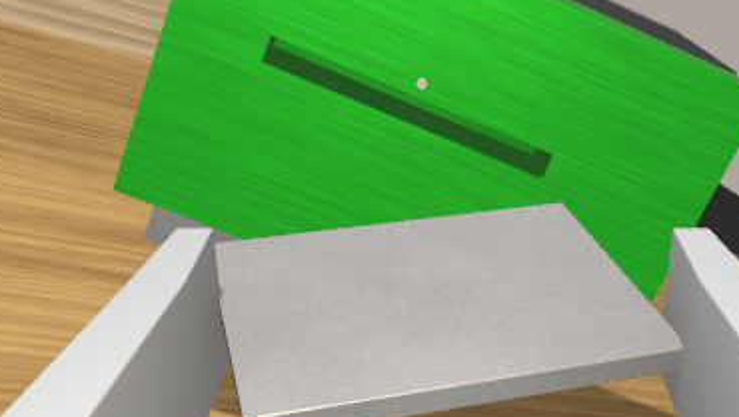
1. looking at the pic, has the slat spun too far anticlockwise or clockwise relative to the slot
anticlockwise
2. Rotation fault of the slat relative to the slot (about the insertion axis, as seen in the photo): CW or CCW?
CCW
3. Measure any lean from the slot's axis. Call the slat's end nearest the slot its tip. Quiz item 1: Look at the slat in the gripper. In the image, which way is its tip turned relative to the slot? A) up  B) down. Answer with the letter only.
A
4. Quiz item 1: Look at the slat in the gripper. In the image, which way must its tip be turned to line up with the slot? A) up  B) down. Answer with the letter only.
B
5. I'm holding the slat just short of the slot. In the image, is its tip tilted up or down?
Up
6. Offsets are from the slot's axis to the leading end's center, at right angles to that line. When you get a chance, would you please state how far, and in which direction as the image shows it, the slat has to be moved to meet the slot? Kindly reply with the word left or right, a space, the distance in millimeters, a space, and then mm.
right 2.9 mm
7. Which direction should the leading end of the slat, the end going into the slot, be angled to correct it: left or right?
right
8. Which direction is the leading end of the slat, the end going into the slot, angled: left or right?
left
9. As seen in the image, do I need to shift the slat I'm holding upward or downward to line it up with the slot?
upward
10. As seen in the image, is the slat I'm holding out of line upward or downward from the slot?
downward
